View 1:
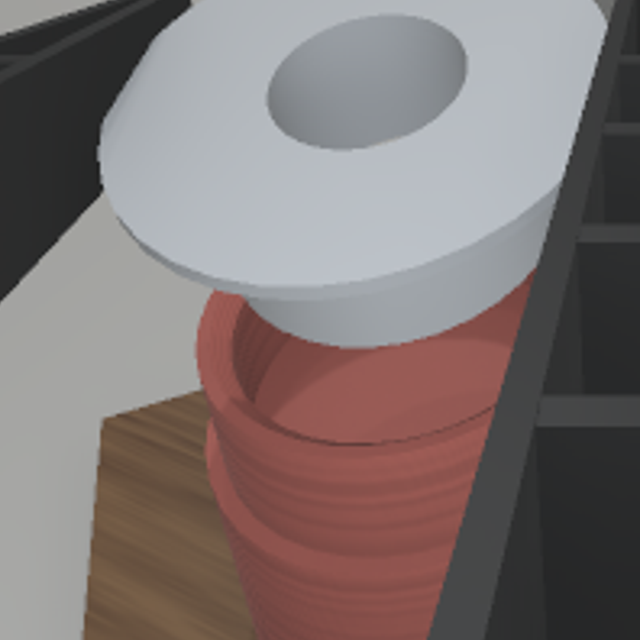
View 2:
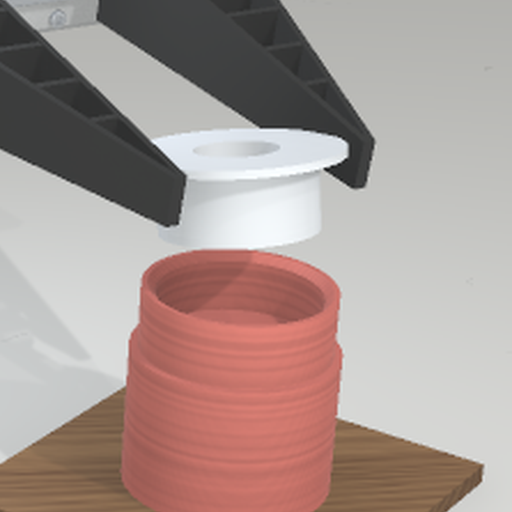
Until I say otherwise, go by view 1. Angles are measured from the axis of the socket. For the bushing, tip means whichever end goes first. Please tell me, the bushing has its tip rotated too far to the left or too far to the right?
Too far to the right.
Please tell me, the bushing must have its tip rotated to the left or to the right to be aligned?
To the left.
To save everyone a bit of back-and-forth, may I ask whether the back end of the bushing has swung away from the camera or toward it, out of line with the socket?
Toward
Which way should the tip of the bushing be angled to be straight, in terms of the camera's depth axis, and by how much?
Toward the camera, 10°
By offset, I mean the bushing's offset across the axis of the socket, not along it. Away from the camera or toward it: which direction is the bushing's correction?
Away from the camera.
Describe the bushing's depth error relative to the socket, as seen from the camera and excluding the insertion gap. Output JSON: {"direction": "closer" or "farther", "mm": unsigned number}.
{"direction": "closer", "mm": 0.9}
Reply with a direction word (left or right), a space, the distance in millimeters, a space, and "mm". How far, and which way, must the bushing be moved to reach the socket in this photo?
left 1.2 mm
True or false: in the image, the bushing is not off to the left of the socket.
True
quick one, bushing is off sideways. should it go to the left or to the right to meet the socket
to the left
